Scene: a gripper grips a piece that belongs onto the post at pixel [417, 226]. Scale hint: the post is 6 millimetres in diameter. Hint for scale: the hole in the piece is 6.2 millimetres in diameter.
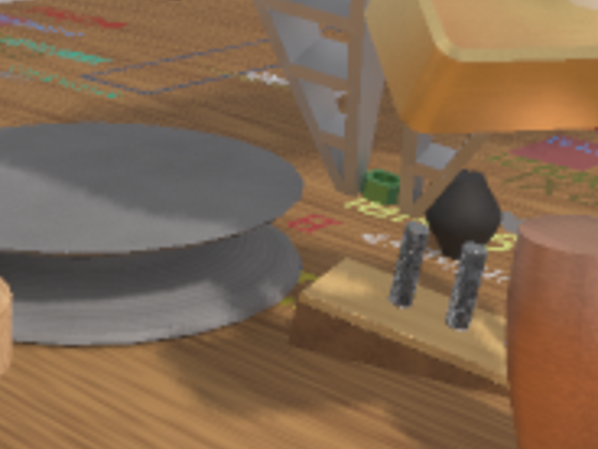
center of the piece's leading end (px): (381, 197)
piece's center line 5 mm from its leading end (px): (385, 178)
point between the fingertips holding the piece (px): (380, 200)
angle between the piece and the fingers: 13 deg
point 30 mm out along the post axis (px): (444, 109)
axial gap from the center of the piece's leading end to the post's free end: 4.7 mm
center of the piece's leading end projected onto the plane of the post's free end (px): (377, 215)
